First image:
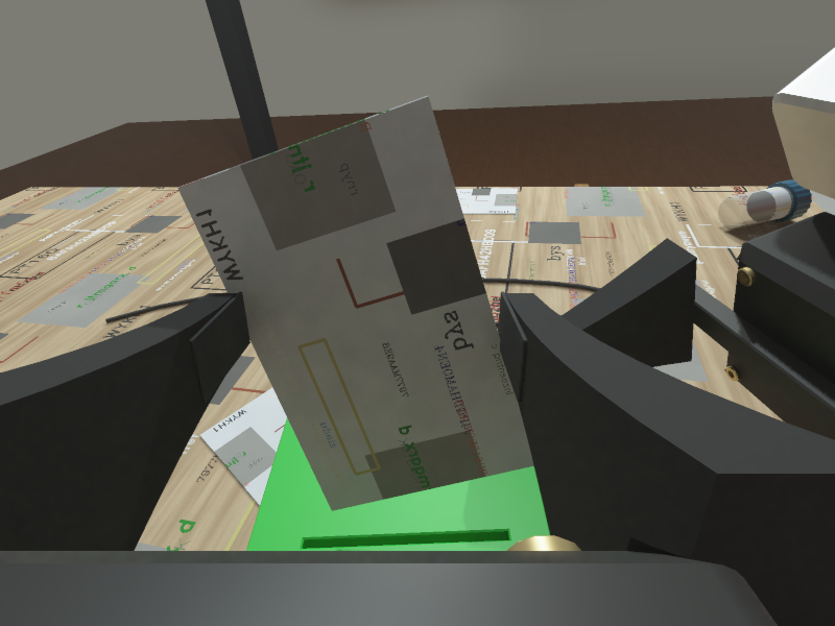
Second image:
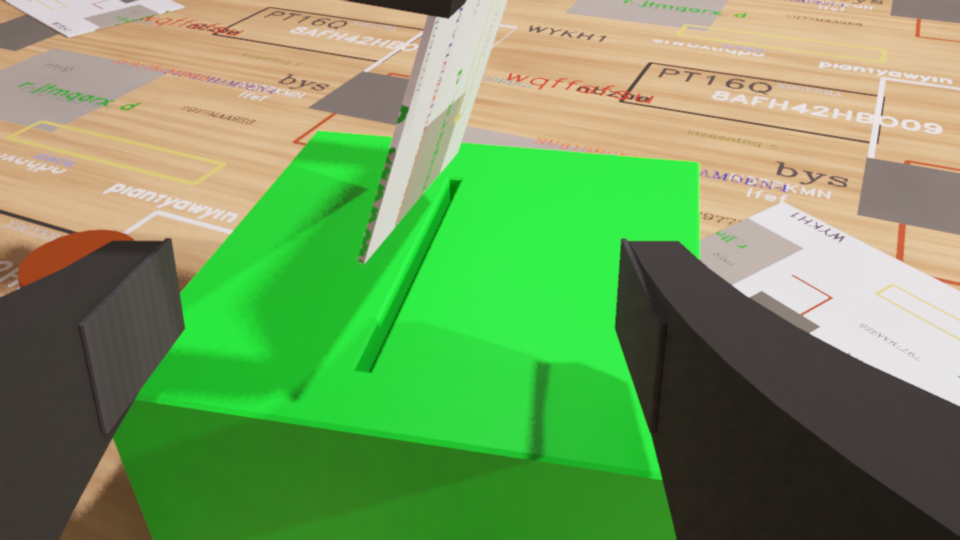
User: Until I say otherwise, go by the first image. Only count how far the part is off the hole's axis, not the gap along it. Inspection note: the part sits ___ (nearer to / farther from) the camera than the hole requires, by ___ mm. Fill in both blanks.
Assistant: Farther from, 2.2 mm
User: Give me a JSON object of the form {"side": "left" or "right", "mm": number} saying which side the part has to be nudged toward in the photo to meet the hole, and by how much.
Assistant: {"side": "left", "mm": 8.9}
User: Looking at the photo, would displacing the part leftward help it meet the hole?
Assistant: Yes
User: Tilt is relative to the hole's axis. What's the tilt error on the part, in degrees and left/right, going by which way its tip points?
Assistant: 11° right
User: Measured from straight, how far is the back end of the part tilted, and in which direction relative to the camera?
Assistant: 19°, away from the camera
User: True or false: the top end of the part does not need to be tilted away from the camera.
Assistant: True
